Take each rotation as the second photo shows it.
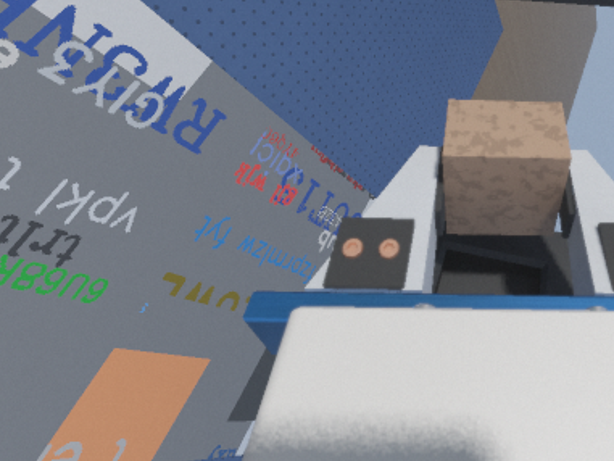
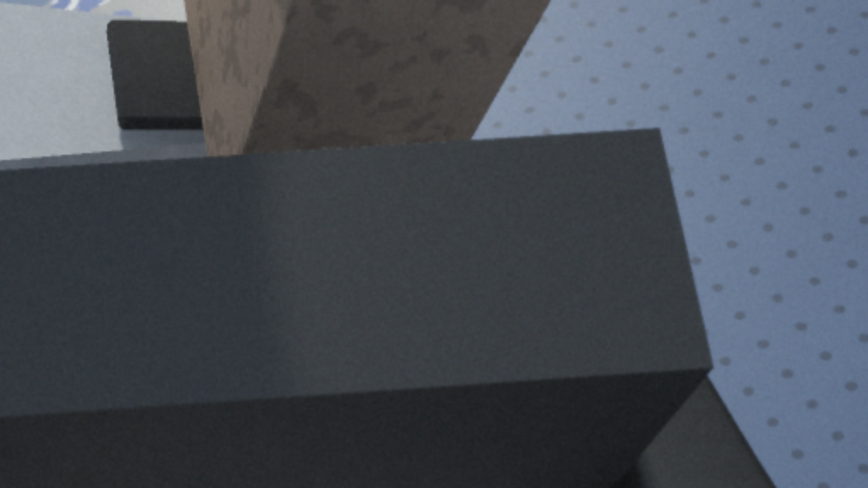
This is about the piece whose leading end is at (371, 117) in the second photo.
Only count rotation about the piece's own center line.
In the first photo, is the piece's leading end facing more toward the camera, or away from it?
Away

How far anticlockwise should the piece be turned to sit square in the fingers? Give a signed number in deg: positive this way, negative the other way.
0
